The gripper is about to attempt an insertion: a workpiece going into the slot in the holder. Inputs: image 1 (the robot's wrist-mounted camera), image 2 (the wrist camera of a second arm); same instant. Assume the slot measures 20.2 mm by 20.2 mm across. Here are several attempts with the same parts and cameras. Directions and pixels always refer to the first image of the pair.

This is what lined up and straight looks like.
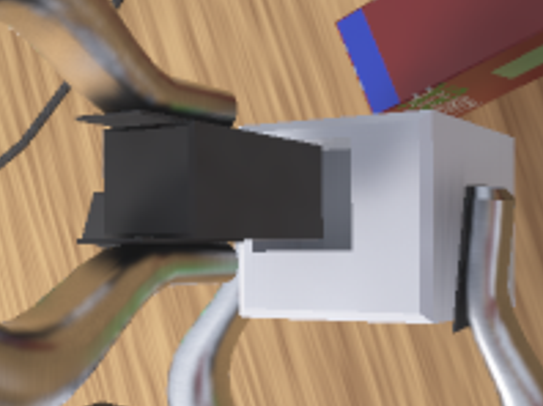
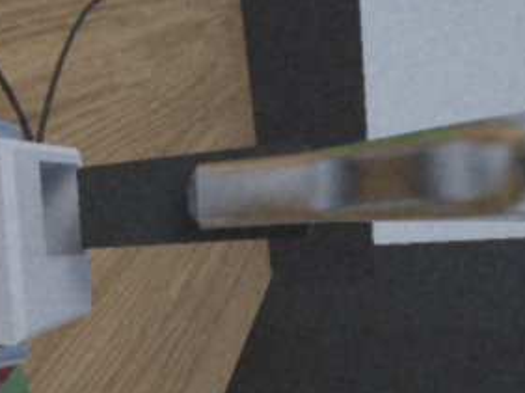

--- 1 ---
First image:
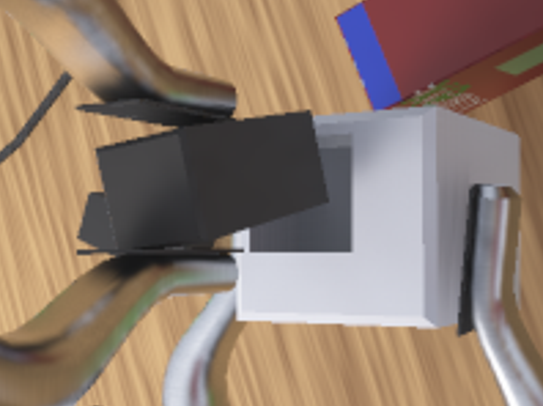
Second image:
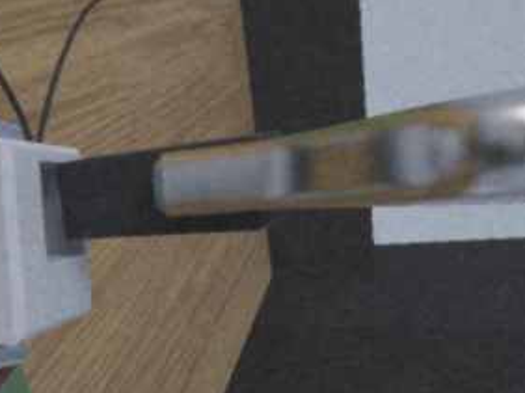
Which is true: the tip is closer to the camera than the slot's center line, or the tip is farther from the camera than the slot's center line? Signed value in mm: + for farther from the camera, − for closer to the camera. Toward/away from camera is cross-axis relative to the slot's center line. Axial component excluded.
3.5
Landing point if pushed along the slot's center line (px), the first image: (285, 164)

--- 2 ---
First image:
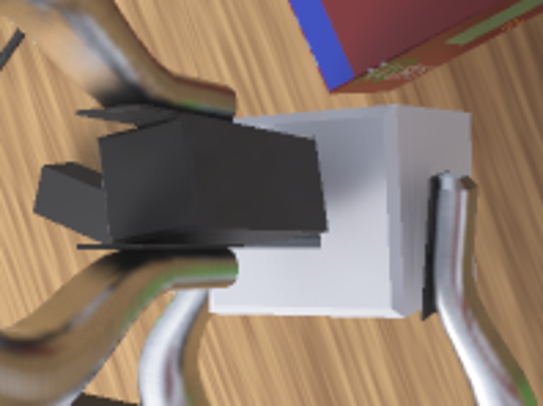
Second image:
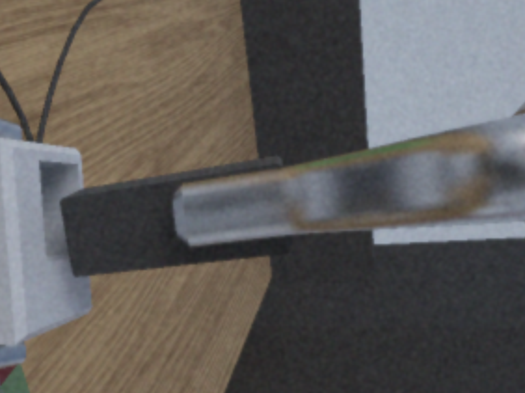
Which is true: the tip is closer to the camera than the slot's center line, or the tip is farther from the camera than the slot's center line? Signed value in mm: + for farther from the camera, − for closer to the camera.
-4.6
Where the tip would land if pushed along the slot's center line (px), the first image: (289, 193)
